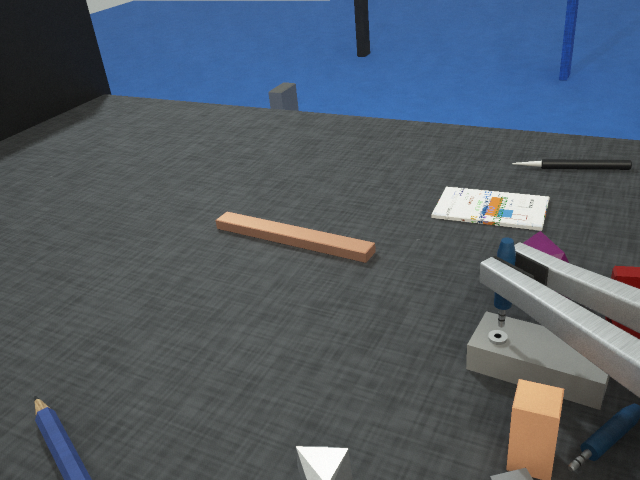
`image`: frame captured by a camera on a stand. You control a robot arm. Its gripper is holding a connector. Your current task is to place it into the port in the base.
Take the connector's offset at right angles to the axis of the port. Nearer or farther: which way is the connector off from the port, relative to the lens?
Farther
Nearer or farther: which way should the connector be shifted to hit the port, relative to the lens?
Nearer
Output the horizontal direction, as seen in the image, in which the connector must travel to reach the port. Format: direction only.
left
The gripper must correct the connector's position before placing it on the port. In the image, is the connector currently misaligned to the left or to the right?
To the right
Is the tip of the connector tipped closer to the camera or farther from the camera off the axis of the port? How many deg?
0.0°
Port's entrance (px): (497, 335)
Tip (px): (501, 325)
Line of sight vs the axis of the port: 50.4°
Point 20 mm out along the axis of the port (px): (500, 305)
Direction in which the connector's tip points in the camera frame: [0.09, 0.85, 0.51]
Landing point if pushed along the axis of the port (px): (500, 334)
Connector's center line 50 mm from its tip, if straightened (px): (507, 245)
